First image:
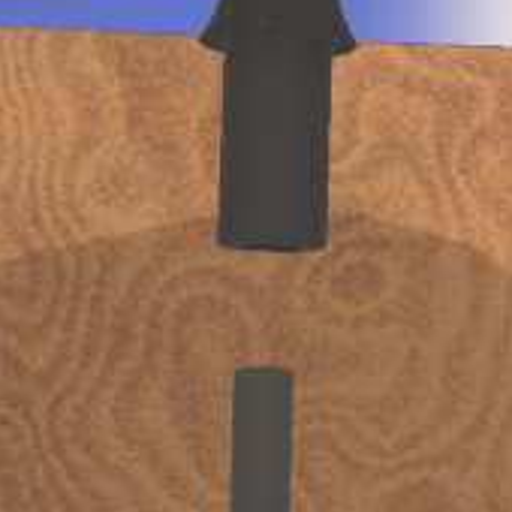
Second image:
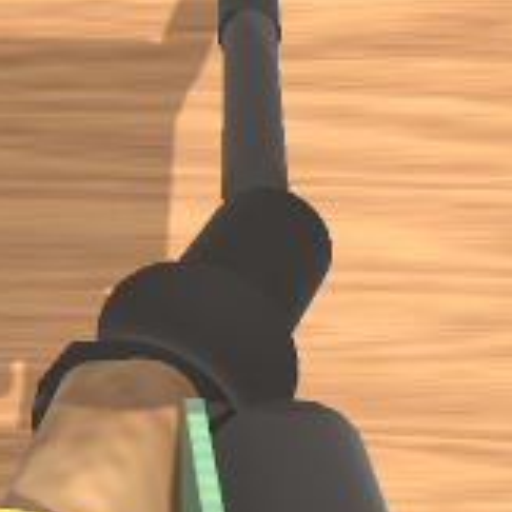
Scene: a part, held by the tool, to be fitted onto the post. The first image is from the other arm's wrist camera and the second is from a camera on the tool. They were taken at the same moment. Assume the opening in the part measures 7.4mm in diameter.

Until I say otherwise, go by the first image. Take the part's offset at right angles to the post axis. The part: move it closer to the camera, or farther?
Farther
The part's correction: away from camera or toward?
Away from the camera.
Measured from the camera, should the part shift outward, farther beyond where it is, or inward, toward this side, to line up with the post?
Outward
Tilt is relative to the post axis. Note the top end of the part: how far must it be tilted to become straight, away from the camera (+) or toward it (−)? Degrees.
-17°
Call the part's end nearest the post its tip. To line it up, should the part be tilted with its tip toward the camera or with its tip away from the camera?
Tilt it 17° with its tip away from the camera.
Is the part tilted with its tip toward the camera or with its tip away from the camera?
It's tilted 17° with its tip toward the camera.
